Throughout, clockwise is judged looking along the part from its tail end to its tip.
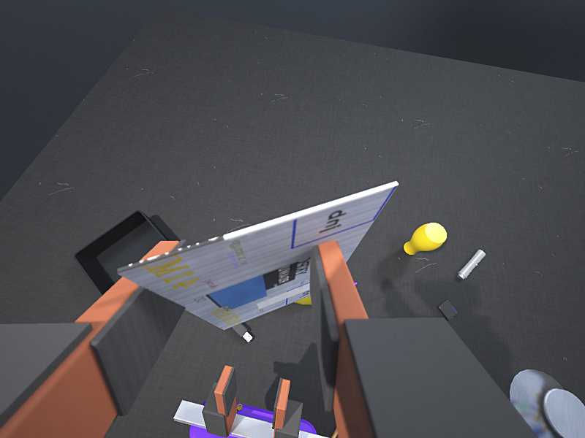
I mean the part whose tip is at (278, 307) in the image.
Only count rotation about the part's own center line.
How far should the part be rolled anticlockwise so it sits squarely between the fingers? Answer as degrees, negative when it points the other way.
-21
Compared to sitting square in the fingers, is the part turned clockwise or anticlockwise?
anticlockwise
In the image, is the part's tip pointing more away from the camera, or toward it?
away
